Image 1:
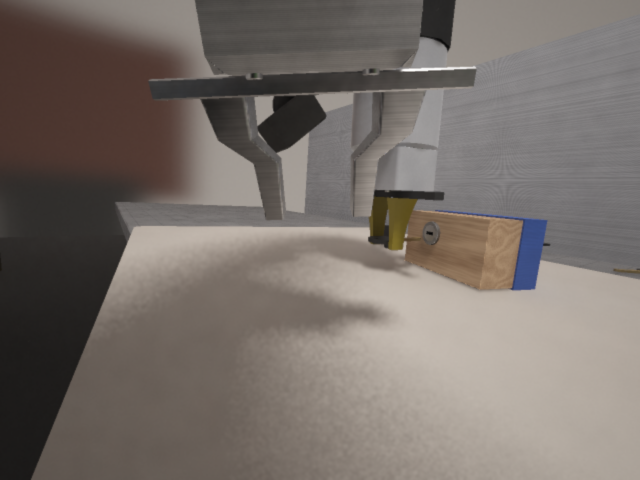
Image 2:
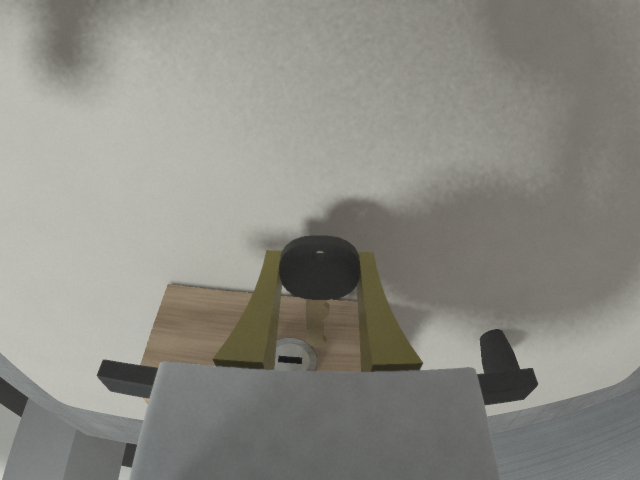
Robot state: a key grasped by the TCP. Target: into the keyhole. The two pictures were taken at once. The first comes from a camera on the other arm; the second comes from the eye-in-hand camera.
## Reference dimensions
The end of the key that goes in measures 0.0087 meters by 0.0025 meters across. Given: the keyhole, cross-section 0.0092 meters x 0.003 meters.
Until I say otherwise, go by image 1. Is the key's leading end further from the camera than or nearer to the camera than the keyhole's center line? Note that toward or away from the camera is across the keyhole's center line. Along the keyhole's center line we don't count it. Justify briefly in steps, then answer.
Image 1: leading end at (419, 238), keyhole at (429, 233)
Image 2: leading end at (318, 344), keyhole at (290, 359)
Let g be the gap along the axis, d the offset away from image 1's camera, and s the offset downward in image 1
s ≈ 5.2 mm
In image 1 it looks 8.5 mm out along the axis: 0.78 g + 0.62 d - 0.01 s = 8.5
In image 2 it looks 10.3 mm across the axis (right is positive): 0.99 d - 0.15 s = 10.3
Solving: g = 2.1 mm, d = 11.2 mm
=> Further
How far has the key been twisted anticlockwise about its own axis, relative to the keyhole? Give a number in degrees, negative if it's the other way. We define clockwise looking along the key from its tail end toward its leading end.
0
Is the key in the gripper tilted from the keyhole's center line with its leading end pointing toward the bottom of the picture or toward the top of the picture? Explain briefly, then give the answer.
Leading end at (419, 238)
50 mm back along its center line: (374, 240)
If it were straight, that would be at (372, 237)
The difference has a component of 2.5 px toward the bottom of the picture
At about 1.14 px/mm, that's 2.5 / 1.14 = 2.2 mm
Its tail end leans asin(2.2 / 50) = 3° that way, so its leading end points toward the top of the picture
=> Up
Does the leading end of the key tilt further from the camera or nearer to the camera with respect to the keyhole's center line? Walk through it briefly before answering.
If it were straight, the key would be seen about 53° from end-on
It's seen about 48° from end-on
Its tail end leans 53 - 48 = 5° nearer to the camera, so its leading end points further from the camera
=> Further
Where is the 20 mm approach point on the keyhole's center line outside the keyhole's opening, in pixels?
(410, 232)
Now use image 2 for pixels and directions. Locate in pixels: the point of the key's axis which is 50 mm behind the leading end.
(320, 249)
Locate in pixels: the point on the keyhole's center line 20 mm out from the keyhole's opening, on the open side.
(292, 332)
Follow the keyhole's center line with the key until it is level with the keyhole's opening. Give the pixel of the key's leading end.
(317, 347)
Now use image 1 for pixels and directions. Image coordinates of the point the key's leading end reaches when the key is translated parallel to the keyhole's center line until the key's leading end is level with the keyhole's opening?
(421, 238)
